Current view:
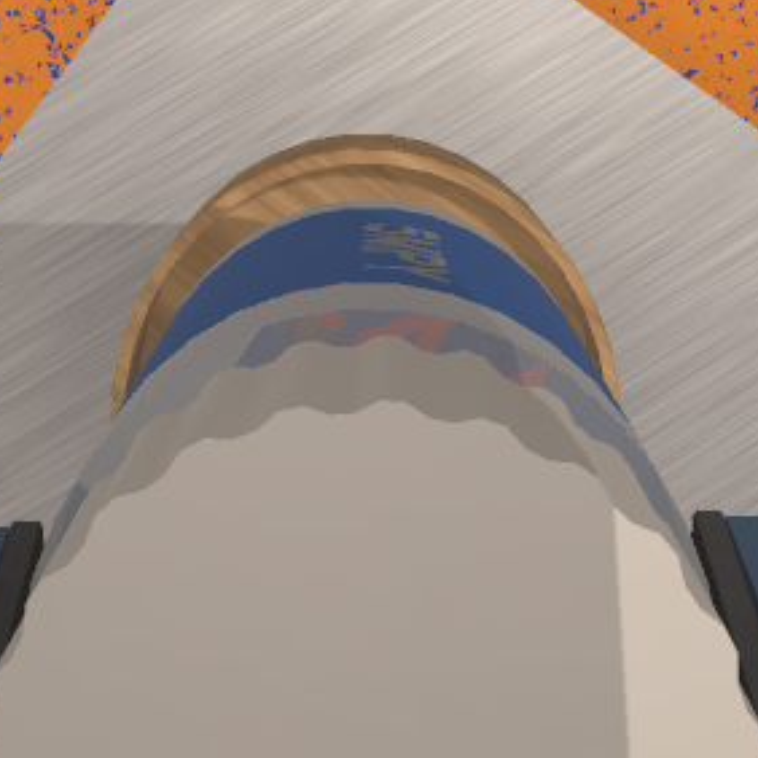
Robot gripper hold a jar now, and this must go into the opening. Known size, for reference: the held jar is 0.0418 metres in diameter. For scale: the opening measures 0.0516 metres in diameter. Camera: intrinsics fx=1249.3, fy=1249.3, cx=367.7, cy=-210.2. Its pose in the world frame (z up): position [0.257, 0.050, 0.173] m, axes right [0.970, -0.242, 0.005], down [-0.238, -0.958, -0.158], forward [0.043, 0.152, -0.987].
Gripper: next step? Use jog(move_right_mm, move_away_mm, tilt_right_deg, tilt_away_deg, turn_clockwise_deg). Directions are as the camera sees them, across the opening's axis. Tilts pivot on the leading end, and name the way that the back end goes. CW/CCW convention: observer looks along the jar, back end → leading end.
jog(-0.4, 4.3, 0, 0, 0)

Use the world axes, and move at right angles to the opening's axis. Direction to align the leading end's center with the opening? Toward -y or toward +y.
-y

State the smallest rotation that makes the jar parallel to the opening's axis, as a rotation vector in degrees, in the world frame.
[0, 0, 0]

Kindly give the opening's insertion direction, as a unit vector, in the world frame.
[0.00, 0.00, -1.00]

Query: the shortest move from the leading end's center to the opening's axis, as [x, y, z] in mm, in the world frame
[-1.4, -4.1, 0.0]

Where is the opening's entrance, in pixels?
(365, 414)

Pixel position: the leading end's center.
(370, 429)

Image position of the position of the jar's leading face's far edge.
(373, 652)

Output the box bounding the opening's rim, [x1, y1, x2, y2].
[123, 164, 606, 679]

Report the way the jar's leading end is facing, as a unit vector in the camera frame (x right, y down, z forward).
[0.00, 0.16, 0.99]

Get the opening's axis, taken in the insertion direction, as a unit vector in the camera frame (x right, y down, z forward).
[0.00, 0.16, 0.99]

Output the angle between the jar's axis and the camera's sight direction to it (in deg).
18

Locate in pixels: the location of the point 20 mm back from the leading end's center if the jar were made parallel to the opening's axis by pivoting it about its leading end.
(371, 519)

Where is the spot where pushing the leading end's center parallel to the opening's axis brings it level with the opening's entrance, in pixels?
(369, 370)
